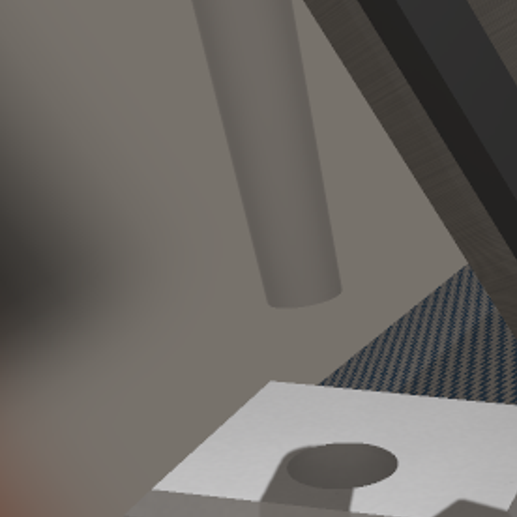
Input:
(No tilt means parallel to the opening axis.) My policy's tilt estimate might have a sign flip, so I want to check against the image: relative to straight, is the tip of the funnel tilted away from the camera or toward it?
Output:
The tip is tilted toward the camera.
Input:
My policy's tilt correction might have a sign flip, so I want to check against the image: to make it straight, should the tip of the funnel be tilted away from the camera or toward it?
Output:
The tip should be tilted away from the camera.
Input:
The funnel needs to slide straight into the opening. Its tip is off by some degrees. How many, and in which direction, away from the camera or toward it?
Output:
2 degrees, toward the camera.
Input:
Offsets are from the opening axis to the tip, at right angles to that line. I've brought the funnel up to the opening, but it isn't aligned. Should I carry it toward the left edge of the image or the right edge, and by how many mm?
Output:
The right edge, 3 mm
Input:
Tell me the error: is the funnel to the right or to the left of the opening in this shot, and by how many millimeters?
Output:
To the left, 3 millimeters
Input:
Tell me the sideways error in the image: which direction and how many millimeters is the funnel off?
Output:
Left, 3 mm
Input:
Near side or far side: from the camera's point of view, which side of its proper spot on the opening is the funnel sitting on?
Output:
Far side
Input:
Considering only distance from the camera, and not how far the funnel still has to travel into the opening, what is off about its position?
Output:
It is too far from the camera
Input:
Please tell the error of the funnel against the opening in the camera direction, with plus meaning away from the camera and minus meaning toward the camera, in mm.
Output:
+11 mm
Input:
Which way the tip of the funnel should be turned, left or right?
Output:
It should be turned to the left.
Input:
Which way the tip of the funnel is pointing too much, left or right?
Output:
It points too much to the right.
